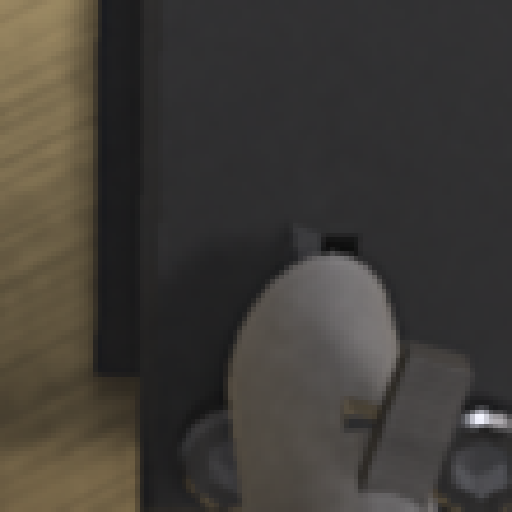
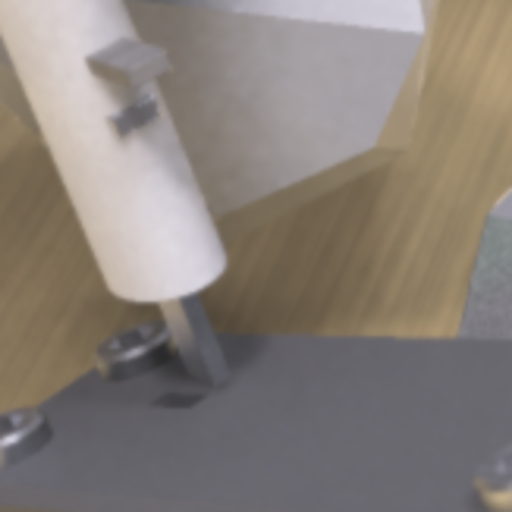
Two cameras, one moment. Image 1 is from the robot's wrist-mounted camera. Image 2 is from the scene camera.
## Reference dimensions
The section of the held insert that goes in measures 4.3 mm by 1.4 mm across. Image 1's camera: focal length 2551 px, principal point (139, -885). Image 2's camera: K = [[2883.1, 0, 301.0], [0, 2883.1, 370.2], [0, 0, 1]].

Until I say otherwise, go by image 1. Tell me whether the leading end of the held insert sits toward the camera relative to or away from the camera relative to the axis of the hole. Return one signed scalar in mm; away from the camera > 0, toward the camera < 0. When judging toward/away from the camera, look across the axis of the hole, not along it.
-1.4
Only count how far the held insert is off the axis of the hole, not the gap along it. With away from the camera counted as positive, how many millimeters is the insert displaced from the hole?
-1.4 mm
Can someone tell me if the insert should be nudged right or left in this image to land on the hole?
It should be nudged right.
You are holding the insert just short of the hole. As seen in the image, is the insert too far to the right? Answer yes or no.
No
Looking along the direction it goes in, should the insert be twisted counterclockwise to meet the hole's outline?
Yes.
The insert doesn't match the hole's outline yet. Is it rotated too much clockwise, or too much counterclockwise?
It's rotated too much clockwise.
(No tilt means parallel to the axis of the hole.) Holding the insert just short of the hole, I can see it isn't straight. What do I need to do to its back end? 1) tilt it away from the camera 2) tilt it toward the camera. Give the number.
1
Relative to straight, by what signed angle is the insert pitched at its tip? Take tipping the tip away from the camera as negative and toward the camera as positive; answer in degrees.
-3°
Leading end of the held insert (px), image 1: (293, 263)
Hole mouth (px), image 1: (339, 275)
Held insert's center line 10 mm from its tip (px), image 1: (313, 377)
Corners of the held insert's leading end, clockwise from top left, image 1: (292, 224), (317, 230), (293, 302), (268, 295)
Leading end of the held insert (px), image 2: (210, 375)
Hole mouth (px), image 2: (177, 400)
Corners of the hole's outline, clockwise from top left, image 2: (146, 406), (165, 392), (209, 394), (189, 408)
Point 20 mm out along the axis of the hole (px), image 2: (71, 145)
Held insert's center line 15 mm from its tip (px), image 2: (133, 190)
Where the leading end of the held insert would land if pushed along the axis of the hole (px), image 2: (213, 383)
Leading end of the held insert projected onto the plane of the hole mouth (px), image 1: (292, 255)
